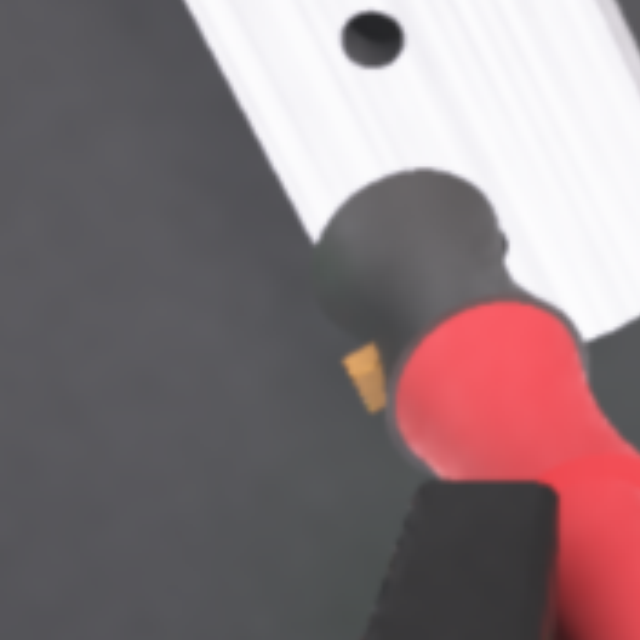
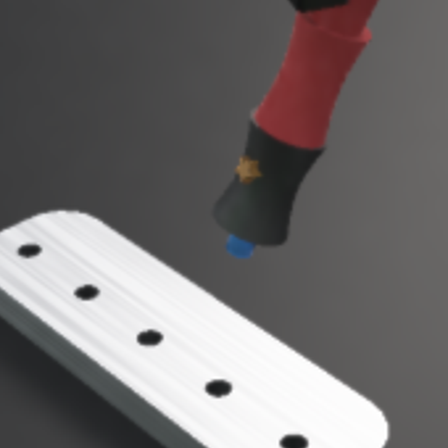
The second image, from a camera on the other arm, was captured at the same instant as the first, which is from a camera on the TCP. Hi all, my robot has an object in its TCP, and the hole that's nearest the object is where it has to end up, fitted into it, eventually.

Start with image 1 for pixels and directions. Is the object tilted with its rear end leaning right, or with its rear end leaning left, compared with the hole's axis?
right

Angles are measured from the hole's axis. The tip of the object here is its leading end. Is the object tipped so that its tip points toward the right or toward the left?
Its tip points toward the left.
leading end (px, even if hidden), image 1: (384, 219)
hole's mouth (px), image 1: (372, 39)
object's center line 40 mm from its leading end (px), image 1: (597, 564)
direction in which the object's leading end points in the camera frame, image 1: [-0.43, -0.34, 0.83]
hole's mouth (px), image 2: (218, 388)
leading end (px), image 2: (238, 251)
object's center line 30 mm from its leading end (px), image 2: (312, 75)
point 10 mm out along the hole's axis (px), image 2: (217, 341)
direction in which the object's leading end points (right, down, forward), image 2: [-0.31, 0.73, 0.61]
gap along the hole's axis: 27.4 mm
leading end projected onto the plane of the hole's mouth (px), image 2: (239, 386)
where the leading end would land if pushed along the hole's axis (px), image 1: (419, 49)

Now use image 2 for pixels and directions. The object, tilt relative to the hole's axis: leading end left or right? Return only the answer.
left

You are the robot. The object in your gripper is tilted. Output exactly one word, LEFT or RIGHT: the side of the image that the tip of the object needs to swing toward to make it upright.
RIGHT
